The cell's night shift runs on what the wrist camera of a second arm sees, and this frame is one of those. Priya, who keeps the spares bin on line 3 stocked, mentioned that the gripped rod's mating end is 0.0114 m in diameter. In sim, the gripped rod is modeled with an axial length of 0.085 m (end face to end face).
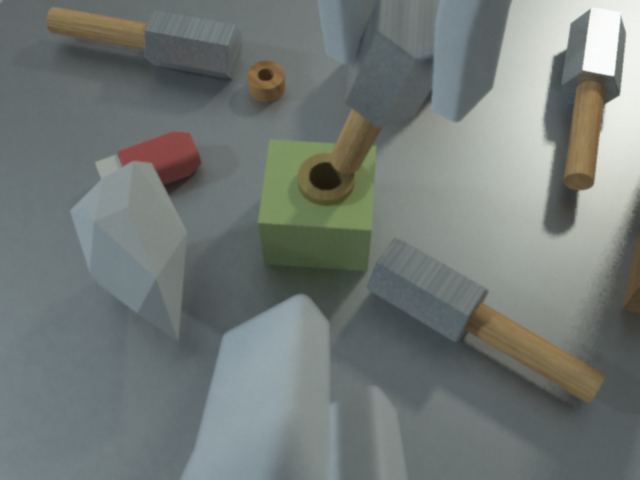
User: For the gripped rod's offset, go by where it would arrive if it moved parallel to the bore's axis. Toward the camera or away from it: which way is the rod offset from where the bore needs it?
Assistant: Away
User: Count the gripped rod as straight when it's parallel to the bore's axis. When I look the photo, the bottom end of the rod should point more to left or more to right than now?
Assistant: right
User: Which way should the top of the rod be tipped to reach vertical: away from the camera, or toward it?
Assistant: away
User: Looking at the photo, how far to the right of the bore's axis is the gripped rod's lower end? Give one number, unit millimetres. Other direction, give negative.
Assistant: +7
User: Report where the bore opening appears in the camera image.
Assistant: (326, 176)
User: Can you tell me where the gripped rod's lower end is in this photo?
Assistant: (346, 159)
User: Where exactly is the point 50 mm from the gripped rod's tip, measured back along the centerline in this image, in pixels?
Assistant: (383, 88)
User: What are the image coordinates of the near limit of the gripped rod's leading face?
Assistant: (345, 173)
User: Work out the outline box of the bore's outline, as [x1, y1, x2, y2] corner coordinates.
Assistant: [308, 162, 343, 190]
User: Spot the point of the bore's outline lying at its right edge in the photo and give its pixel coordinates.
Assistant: (343, 176)
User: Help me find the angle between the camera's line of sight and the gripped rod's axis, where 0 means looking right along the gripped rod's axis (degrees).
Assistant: 28 degrees
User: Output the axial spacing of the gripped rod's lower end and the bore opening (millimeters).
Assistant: 4 mm
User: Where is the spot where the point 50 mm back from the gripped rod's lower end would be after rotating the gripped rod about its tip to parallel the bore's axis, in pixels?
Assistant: (350, 61)
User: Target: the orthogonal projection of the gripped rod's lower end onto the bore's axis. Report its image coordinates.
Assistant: (326, 170)
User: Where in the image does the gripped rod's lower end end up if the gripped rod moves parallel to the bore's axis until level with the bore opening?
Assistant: (346, 165)
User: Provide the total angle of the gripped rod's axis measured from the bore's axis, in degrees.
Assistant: 15 degrees
